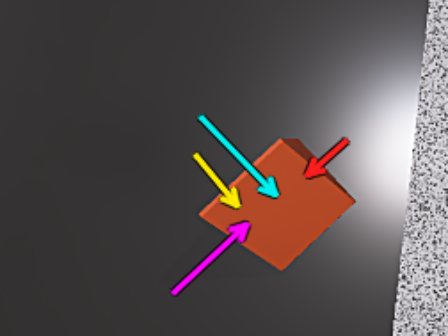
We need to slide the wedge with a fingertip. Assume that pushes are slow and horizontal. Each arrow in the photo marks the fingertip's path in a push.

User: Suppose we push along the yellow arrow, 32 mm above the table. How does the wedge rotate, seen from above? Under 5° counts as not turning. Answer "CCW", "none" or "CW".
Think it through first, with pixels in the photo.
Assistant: The push goes from (196, 155) to (237, 205).
In the photo, it goes mostly down.
The center of mass is at (275, 196). Projected to the push's height, it's at (267, 199).
The push's line passes left of the center of mass.
Pushing down, left of the center of mass, turns it counterclockwise.
Answer: CCW
